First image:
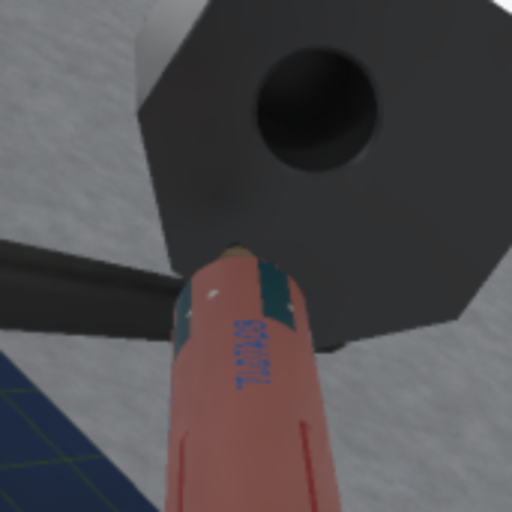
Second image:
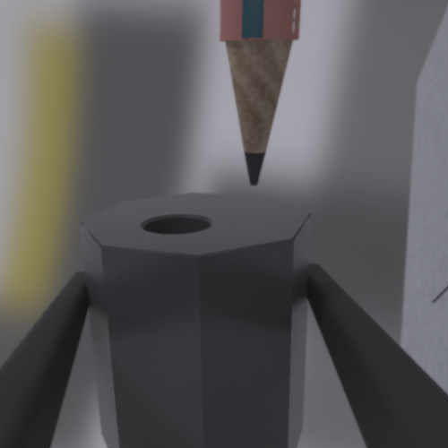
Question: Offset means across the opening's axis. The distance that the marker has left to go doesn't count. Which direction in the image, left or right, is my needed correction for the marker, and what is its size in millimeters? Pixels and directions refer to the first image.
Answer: Right, 10.2 mm

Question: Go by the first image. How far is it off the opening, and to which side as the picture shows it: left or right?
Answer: 10.2 mm to the left

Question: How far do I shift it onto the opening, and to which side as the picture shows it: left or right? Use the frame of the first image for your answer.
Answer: 10.2 mm to the right

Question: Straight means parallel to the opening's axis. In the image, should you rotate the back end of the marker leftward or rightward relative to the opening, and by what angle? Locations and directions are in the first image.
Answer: Rightward, 2°

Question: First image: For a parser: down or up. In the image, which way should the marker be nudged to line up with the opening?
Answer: up

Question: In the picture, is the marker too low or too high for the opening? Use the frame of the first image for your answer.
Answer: It's too low in the picture.

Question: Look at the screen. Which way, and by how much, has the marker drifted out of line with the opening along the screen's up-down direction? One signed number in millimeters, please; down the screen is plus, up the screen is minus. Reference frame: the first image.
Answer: +13.7 mm
